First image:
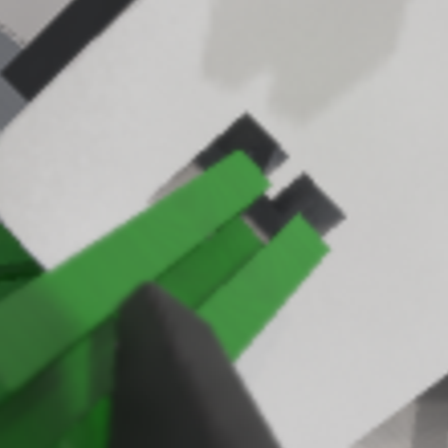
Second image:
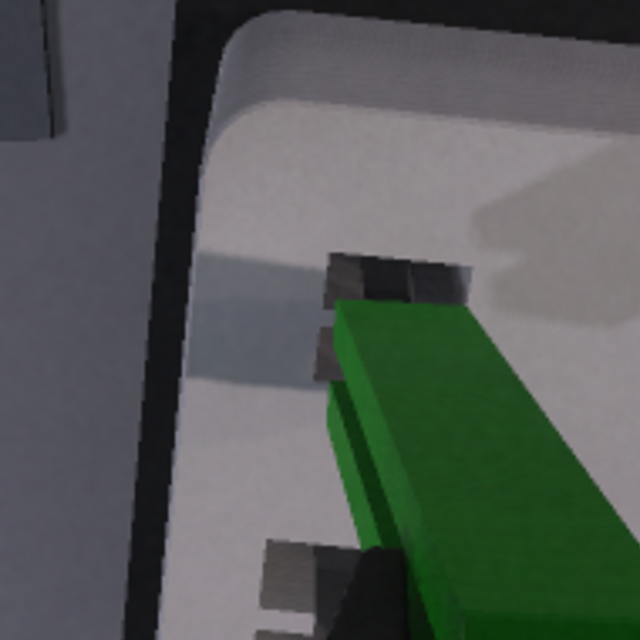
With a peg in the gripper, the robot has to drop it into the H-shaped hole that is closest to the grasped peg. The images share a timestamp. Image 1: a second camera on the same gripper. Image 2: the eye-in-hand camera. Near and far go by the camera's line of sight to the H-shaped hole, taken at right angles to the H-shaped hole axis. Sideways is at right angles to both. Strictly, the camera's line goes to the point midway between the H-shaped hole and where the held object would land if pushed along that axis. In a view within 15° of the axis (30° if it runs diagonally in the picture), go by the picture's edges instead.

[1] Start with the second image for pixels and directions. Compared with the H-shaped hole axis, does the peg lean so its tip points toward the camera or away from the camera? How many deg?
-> 7.9° away

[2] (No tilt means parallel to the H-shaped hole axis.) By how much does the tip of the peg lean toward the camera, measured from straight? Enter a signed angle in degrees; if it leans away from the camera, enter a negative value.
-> -7.9°

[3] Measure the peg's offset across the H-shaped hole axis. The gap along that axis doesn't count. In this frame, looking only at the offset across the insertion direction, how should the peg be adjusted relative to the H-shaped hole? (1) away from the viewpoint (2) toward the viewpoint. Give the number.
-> 2

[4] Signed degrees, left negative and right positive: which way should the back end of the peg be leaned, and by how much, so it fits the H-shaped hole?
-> -5.6°

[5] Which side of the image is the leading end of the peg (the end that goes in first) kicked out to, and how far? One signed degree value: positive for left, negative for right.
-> 5.6°

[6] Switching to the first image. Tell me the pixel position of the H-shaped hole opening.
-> [245, 208]

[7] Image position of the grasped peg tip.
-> [239, 241]

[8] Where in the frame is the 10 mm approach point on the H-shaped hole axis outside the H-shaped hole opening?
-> [229, 239]

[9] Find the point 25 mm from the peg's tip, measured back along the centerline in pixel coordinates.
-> [178, 294]

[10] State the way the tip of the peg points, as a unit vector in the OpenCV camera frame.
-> [0.28, -0.29, 0.92]

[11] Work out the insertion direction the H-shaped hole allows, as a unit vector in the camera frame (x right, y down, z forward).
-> [0.21, -0.43, 0.88]

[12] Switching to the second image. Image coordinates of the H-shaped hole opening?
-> [392, 324]

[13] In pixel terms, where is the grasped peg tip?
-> [395, 364]

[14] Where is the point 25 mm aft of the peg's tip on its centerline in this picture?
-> [432, 441]

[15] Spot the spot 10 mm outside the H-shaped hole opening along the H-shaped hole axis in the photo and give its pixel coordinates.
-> [397, 361]

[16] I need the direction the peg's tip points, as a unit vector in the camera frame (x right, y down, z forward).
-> [-0.04, -0.17, 0.99]

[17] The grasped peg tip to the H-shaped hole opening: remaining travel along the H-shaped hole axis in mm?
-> 8.5 mm

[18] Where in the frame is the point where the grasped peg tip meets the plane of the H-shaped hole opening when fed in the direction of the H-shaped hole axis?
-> [391, 333]

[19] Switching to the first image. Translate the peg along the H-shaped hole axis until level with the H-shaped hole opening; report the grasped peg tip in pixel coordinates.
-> [251, 215]
